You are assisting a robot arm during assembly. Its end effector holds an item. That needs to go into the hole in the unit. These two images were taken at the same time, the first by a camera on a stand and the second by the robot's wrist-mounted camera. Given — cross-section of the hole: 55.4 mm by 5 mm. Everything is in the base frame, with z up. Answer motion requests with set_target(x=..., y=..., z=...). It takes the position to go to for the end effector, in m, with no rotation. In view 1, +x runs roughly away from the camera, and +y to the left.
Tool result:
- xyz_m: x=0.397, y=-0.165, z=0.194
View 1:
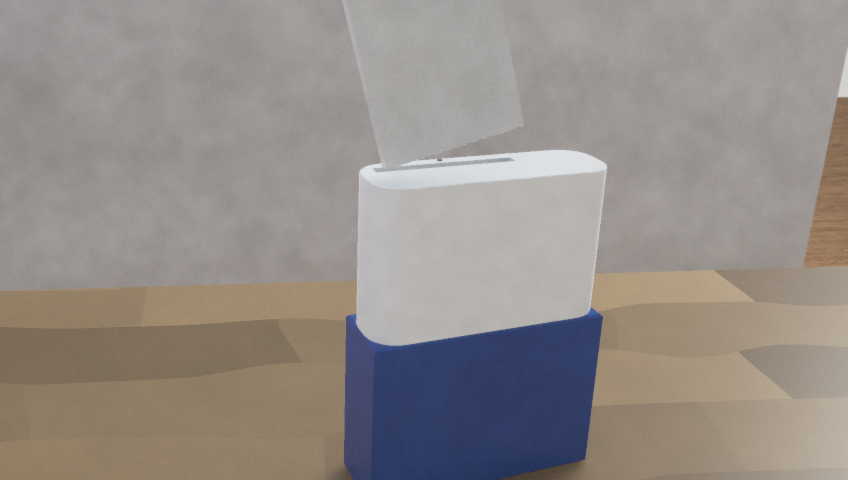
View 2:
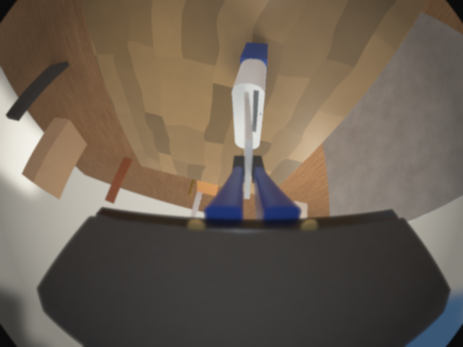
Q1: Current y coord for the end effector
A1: -0.165 m

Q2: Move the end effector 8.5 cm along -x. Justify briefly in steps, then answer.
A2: Now at x=0.397, y=-0.165, z=0.194
Move by x=-0.085, y=0.000, z=0.000
x: 0.397 - 0.085 = 0.312
y: -0.165 + 0.000 = -0.165
z: 0.194 + 0.000 = 0.194
Answer: set_target(x=0.312, y=-0.165, z=0.194)
